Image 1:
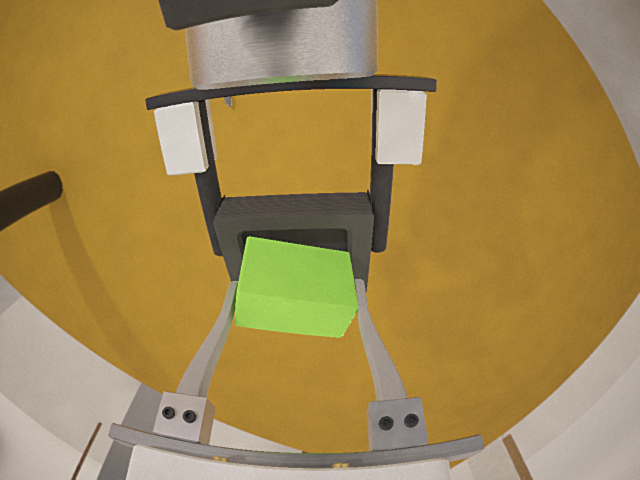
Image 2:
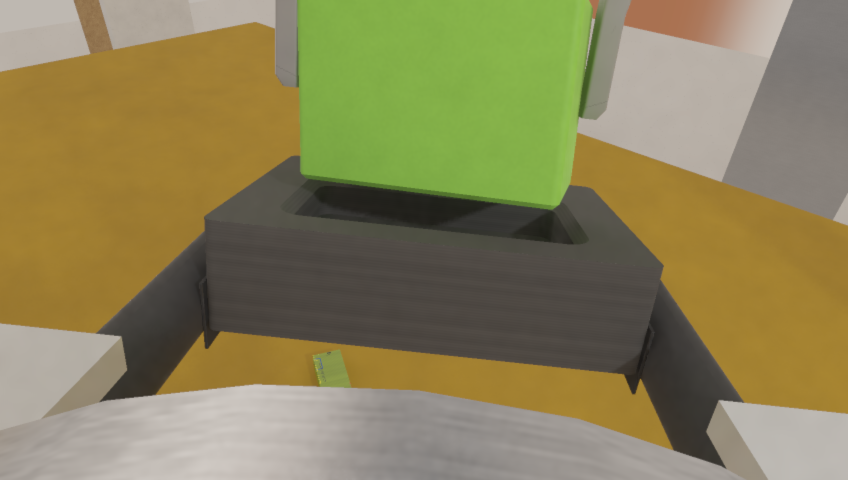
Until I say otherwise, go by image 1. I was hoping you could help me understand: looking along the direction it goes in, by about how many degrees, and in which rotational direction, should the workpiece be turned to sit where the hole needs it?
16° counterclockwise
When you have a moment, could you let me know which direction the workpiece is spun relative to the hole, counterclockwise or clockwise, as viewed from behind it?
Clockwise
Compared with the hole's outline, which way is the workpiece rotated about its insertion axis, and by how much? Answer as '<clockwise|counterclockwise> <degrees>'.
clockwise 16
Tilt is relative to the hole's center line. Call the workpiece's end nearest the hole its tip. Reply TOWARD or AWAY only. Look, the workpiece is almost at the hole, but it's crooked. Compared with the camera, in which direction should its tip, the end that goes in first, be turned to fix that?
AWAY
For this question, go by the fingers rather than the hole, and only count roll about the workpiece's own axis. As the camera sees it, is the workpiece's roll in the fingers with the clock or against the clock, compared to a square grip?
with the clock
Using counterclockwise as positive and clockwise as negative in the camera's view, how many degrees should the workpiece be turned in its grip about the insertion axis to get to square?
+16°
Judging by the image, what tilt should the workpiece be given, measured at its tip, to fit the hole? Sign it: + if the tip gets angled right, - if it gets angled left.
3°
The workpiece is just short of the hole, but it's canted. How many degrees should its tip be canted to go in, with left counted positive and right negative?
-3°
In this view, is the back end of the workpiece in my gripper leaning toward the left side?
No
